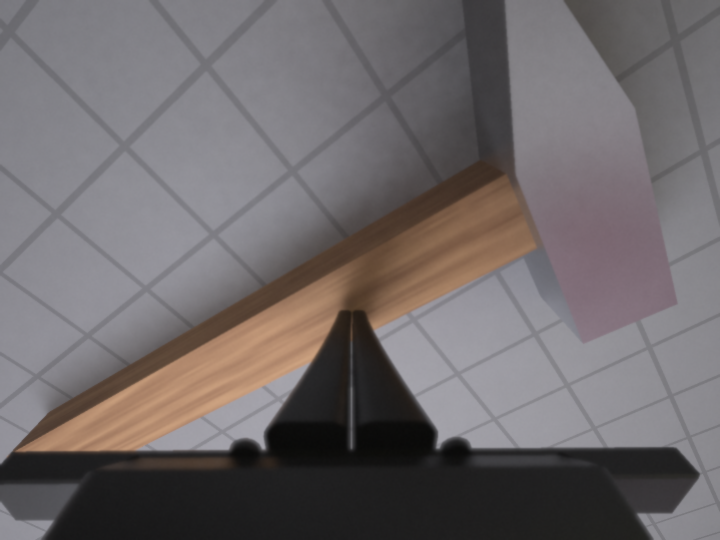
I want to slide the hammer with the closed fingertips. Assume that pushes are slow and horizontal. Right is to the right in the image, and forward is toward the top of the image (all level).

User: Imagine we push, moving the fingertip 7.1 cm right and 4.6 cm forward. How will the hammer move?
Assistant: It slides along with almost no turn.
